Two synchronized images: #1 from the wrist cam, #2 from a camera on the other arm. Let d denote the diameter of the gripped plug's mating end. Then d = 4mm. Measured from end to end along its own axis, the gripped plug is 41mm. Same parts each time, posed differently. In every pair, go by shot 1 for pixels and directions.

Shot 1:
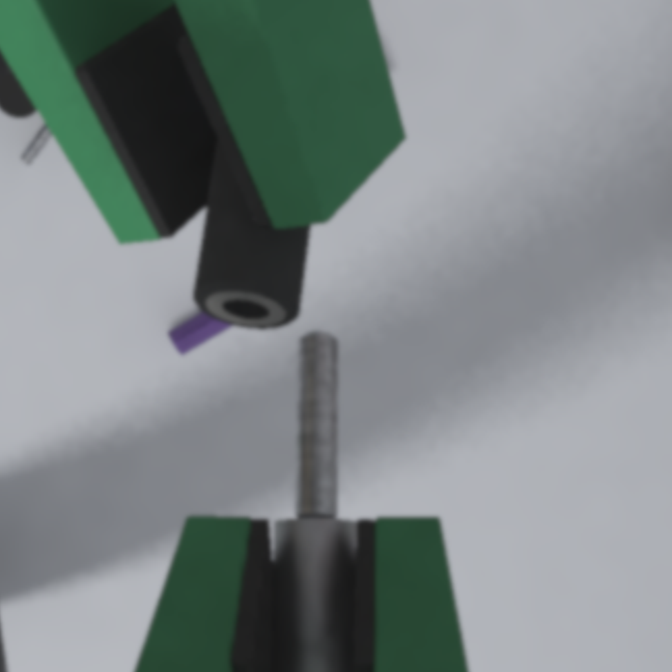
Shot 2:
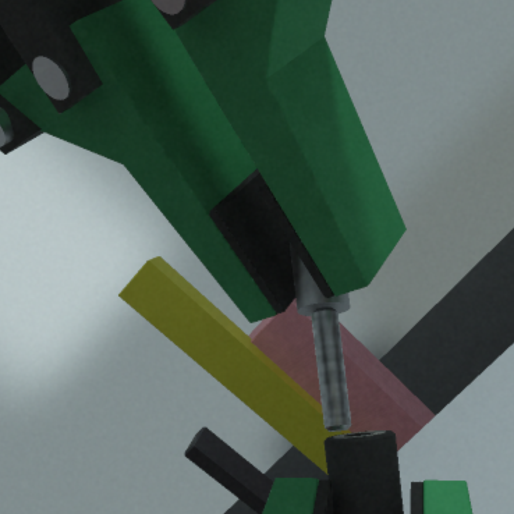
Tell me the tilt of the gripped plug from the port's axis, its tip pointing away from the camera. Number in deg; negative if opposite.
-5.6

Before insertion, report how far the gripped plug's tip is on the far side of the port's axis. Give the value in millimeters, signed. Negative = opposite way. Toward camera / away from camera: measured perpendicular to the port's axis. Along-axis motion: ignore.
3

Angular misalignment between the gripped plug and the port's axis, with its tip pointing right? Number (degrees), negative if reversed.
-6.3

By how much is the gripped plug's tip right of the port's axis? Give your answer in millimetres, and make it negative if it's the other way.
7
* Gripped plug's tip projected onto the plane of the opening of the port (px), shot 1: (318, 331)
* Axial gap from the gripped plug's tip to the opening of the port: 0 mm

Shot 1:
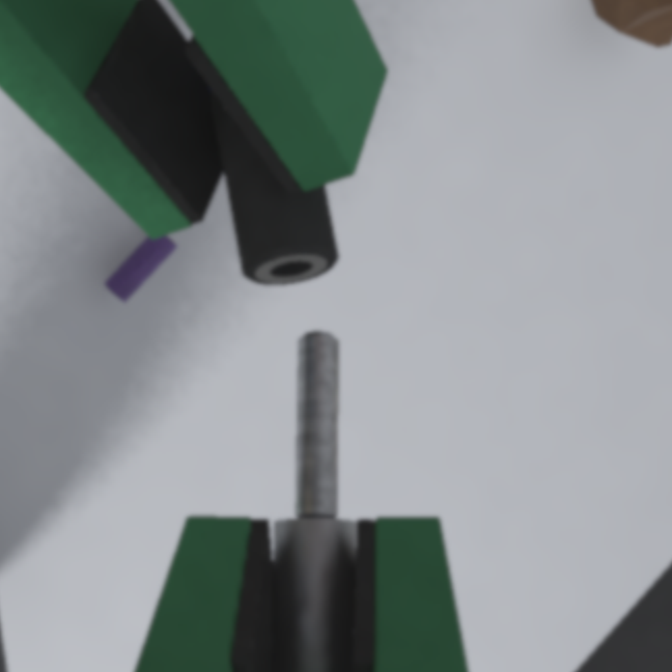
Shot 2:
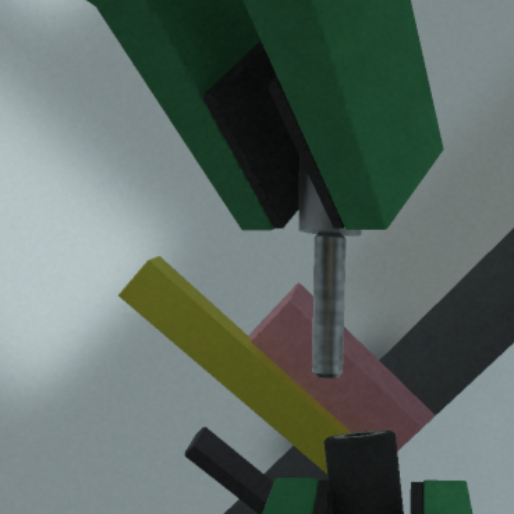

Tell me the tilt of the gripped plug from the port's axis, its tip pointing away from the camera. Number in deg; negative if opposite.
0.9

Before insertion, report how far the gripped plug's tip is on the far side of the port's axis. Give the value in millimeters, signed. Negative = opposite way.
-4

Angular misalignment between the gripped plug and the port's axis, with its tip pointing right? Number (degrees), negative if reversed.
11.0

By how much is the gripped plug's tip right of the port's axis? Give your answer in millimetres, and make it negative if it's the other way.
1
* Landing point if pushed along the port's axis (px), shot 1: (303, 253)
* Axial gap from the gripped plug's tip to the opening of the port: 8 mm

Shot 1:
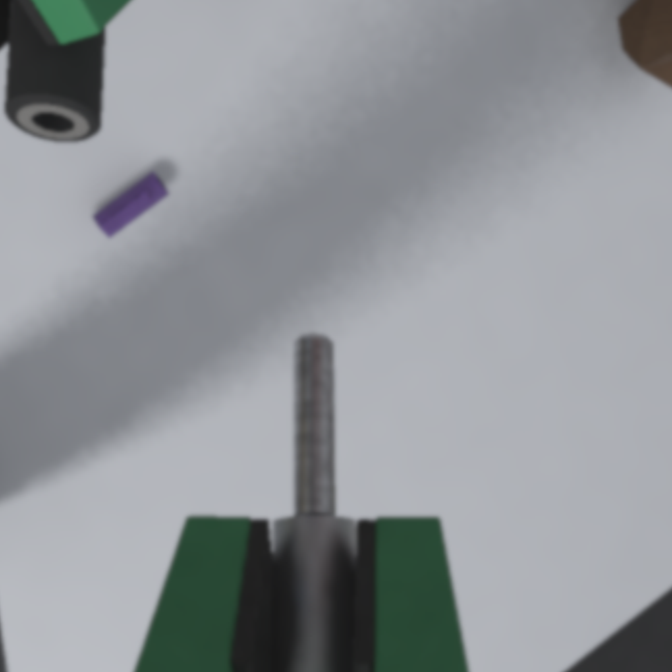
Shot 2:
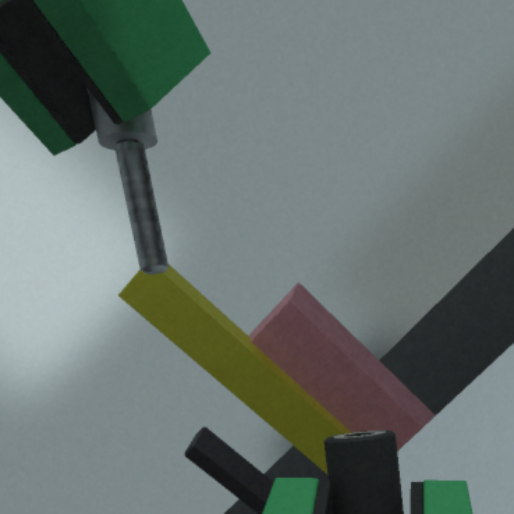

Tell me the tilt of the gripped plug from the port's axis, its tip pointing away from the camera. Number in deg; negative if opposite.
3.0

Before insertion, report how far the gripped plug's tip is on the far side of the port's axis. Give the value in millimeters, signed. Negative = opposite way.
-13

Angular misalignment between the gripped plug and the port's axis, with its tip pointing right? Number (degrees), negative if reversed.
-0.5

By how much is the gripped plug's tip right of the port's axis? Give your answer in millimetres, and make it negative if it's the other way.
27
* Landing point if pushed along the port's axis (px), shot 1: (316, 89)
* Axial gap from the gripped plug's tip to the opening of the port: 26 mm
